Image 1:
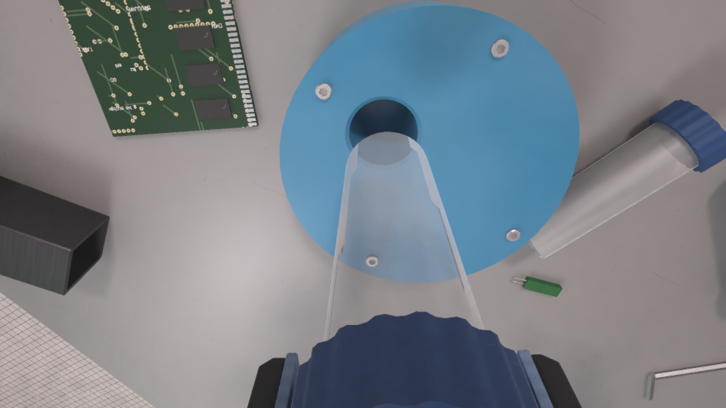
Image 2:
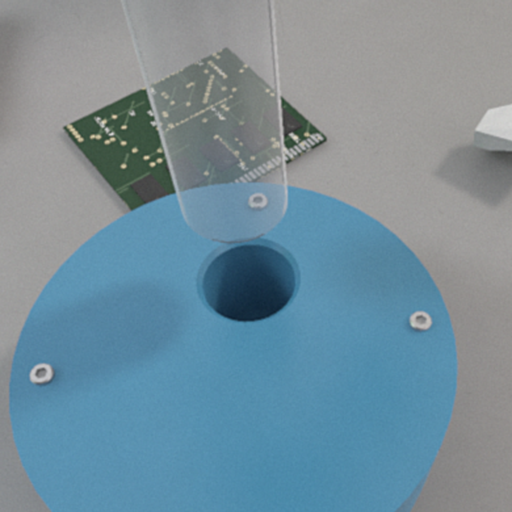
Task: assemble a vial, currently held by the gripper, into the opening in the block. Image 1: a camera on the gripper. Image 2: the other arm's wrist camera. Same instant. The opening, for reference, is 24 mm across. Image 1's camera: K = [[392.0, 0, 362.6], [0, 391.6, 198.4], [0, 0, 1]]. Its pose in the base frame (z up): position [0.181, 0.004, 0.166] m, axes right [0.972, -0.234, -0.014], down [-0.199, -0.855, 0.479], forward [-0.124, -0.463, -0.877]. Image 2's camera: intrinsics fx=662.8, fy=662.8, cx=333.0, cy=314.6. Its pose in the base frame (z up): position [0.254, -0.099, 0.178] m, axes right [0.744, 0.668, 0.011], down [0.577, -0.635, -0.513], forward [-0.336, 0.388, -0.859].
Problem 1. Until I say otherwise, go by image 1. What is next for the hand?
It's lined up and straight, so push it straight in.
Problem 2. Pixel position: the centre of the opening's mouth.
(383, 134)
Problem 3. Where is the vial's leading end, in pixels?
(387, 170)
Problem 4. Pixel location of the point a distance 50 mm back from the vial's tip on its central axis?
(398, 293)
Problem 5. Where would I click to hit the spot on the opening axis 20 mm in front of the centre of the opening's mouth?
(385, 157)
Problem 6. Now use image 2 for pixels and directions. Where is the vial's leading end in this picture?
(235, 203)
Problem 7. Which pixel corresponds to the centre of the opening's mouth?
(248, 278)
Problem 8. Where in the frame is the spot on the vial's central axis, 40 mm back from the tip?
(207, 46)
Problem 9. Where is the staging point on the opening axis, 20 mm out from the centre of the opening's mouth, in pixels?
(239, 230)
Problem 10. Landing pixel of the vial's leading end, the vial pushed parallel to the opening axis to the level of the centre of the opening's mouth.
(248, 278)
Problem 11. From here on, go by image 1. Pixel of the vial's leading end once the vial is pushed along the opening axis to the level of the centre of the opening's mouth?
(383, 134)
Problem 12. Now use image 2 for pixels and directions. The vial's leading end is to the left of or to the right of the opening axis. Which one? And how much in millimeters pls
0 mm
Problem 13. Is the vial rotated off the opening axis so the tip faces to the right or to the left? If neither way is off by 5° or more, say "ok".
ok
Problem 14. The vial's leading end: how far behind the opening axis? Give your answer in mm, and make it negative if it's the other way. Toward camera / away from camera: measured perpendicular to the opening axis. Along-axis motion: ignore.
0
